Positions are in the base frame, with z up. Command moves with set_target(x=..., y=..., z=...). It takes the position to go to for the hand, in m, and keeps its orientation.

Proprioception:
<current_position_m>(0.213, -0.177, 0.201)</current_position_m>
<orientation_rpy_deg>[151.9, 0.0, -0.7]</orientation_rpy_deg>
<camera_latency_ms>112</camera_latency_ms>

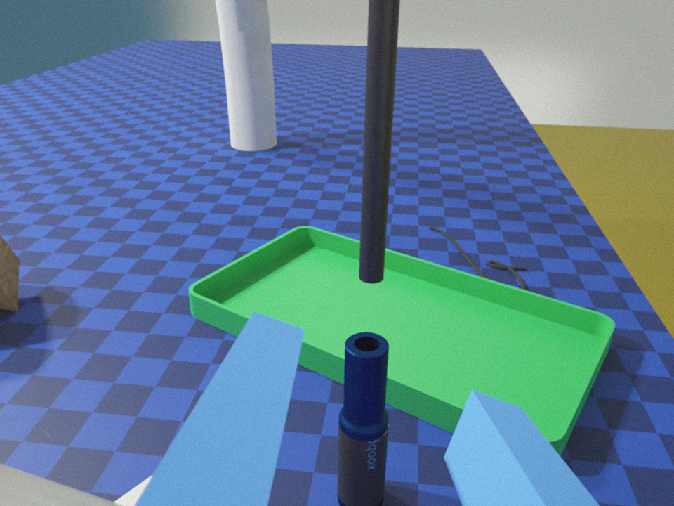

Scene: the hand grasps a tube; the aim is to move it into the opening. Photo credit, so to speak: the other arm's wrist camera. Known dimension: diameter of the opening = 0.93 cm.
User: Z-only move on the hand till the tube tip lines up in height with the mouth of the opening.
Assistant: set_target(x=0.213, y=-0.177, z=0.171)
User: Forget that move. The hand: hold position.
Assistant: set_target(x=0.213, y=-0.177, z=0.201)
